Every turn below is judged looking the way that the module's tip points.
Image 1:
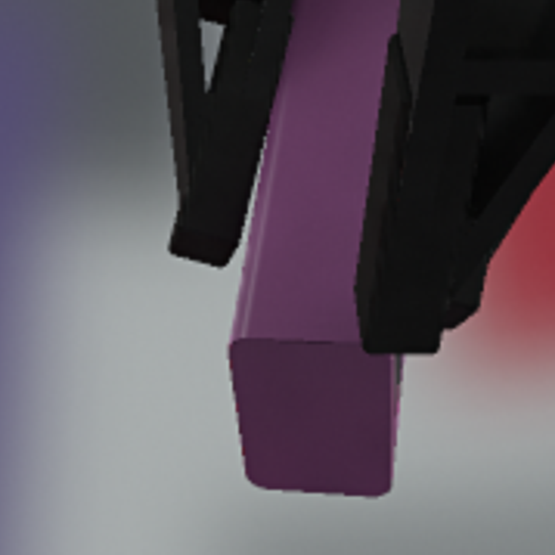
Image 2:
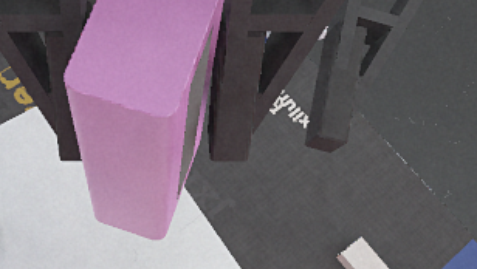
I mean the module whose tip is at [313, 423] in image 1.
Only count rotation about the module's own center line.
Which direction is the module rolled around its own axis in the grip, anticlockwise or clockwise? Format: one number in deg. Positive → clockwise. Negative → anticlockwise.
+19.5
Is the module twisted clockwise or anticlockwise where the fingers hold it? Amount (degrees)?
Clockwise, 19.5°
